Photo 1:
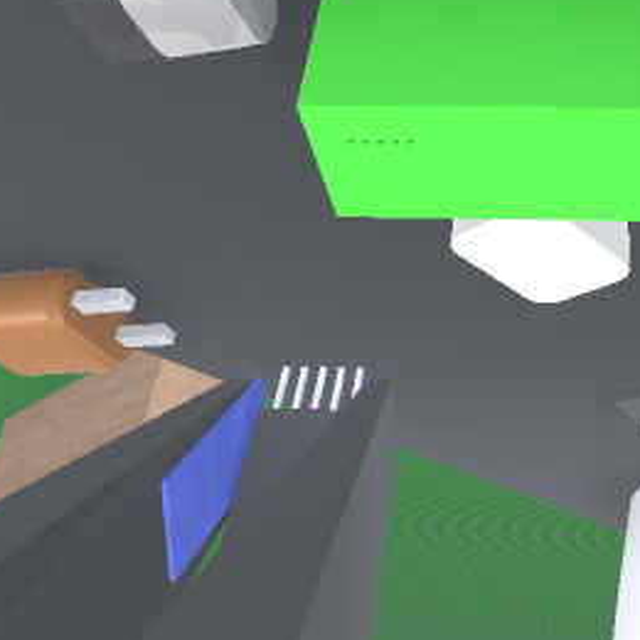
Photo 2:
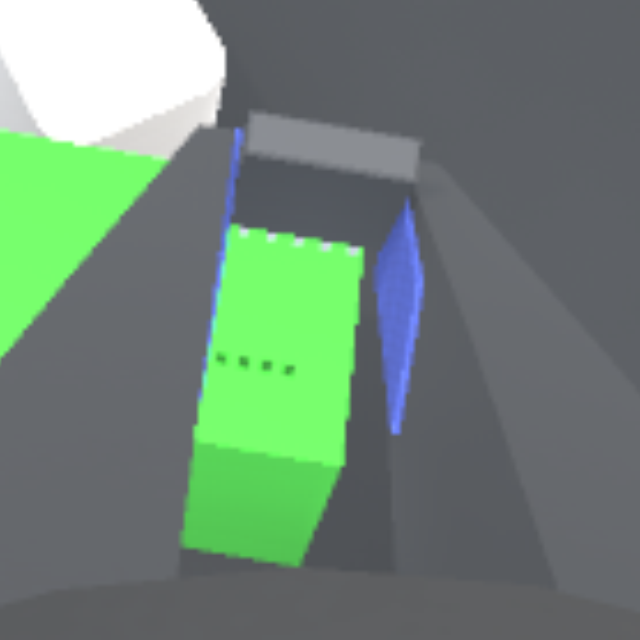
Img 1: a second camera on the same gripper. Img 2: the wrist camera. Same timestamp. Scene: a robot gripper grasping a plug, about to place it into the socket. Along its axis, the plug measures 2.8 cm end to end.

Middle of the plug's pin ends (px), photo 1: (323, 368)
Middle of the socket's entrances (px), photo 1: (380, 142)
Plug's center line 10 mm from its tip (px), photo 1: (309, 433)
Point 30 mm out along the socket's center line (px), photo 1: (354, 298)
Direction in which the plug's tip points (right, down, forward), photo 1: [0.04, -0.72, 0.69]
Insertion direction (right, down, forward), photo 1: [0.05, -0.83, 0.55]
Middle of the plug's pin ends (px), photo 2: (297, 241)
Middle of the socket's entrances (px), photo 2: (243, 362)
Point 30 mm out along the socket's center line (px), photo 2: (277, 242)
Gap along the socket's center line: 44.5 mm
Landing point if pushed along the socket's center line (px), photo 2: (243, 423)
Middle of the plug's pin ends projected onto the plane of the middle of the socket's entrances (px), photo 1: (368, 117)

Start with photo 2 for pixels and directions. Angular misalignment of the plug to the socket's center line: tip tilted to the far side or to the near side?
Far side

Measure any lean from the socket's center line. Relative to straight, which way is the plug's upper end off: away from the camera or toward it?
Its upper end is off toward the camera.

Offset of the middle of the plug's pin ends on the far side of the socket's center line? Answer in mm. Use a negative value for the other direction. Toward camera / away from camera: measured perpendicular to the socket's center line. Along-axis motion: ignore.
-6.4

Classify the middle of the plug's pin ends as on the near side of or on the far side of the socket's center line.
Near side
